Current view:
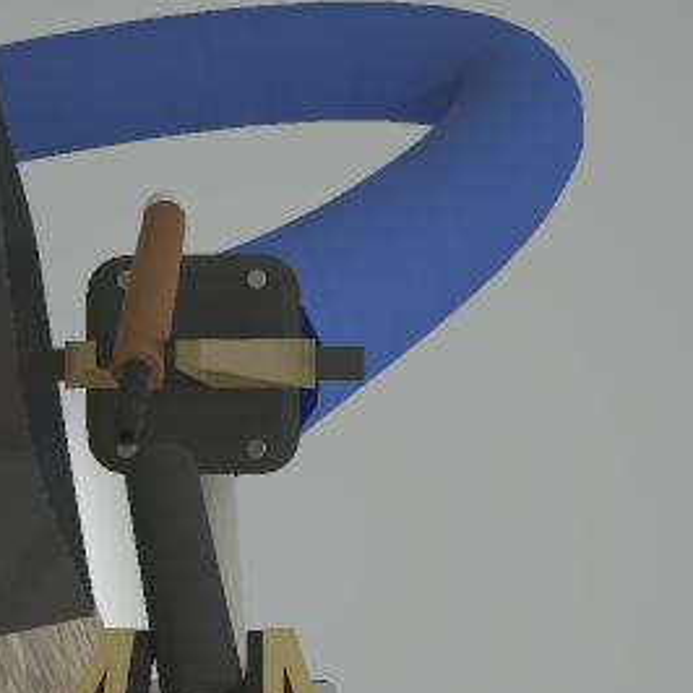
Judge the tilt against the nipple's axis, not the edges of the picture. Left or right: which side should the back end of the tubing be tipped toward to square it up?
Left
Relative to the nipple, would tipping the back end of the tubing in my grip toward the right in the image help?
No
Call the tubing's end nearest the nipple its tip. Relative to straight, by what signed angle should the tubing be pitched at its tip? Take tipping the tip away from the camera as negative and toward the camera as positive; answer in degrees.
-7.1°
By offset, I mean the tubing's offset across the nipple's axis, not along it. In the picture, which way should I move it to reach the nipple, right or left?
left
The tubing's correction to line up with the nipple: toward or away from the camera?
Away
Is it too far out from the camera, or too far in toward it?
Too far in toward the camera, 4.3 mm.
